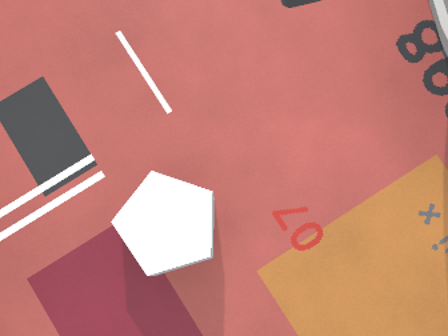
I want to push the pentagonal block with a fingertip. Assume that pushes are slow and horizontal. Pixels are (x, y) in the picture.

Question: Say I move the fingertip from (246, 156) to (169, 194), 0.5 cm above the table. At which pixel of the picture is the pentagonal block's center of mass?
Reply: (169, 225)

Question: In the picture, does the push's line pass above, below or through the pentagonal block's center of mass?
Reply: Above it

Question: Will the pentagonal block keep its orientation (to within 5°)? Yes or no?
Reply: No
